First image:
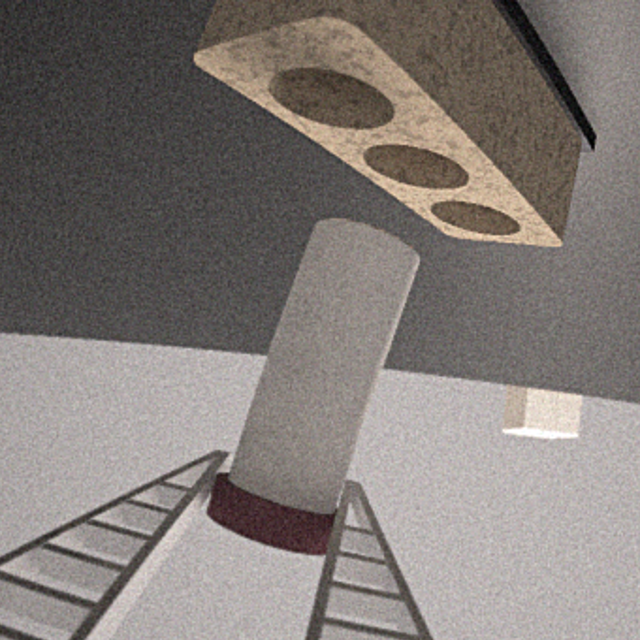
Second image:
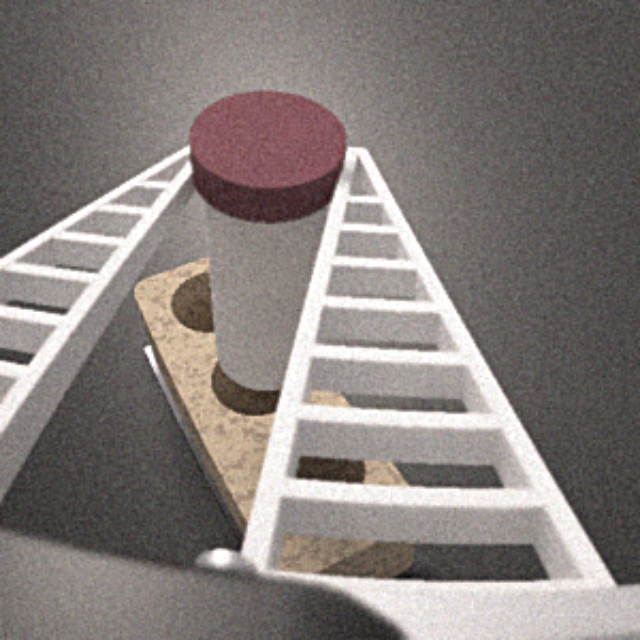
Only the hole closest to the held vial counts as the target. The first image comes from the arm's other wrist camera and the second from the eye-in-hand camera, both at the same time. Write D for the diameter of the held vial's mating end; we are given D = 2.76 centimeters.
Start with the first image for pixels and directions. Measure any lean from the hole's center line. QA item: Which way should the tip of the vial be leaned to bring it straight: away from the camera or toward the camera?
The tip should be leaned 2° toward the camera.
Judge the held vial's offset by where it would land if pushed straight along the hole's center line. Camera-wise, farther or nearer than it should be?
Nearer
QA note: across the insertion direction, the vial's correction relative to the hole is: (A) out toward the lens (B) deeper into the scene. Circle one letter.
B
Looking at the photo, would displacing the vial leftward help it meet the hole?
No
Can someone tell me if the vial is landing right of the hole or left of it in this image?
It's landing left of it.
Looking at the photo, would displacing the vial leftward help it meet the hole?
No
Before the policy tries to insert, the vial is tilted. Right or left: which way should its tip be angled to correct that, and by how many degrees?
Left, 6 degrees
